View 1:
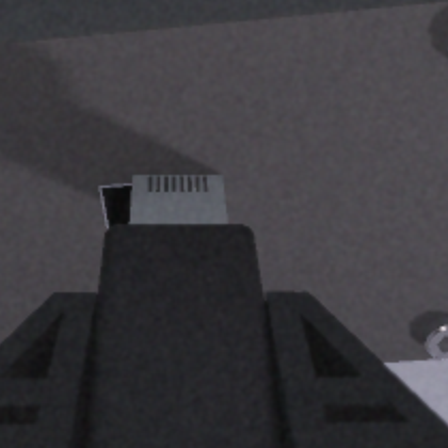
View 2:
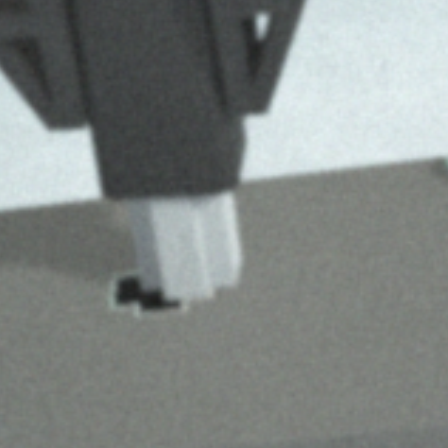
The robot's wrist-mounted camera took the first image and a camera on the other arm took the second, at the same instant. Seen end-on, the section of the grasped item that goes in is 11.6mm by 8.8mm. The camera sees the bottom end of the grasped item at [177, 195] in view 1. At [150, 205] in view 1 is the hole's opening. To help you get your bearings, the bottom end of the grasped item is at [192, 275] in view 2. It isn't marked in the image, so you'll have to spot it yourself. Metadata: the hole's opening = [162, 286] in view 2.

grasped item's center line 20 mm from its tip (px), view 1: [179, 299]
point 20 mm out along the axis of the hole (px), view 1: [144, 309]
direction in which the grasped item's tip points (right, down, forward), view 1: [-0.02, -0.52, 0.86]
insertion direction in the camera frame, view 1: [0.00, -0.51, 0.86]
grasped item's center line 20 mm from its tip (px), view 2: [169, 134]
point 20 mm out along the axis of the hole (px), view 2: [136, 145]
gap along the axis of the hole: 0.2 mm
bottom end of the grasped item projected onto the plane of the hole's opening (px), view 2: [192, 276]
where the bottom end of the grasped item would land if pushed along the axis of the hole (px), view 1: [177, 194]
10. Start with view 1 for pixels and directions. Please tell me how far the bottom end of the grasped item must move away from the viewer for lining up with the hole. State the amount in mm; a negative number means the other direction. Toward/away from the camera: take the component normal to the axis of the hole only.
2.0
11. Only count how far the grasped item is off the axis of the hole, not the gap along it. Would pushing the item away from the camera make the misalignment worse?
No
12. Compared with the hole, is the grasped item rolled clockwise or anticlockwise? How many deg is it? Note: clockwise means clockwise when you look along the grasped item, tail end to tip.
6° clockwise
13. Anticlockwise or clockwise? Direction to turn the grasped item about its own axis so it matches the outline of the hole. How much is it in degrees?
6° anticlockwise
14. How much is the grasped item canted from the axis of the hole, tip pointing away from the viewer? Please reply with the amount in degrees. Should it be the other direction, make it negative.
0
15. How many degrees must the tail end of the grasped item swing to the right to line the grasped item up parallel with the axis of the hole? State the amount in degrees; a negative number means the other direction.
-1
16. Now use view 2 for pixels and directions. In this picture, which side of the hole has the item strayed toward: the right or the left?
It has strayed toward the right.
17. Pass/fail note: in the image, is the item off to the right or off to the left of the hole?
Off to the right
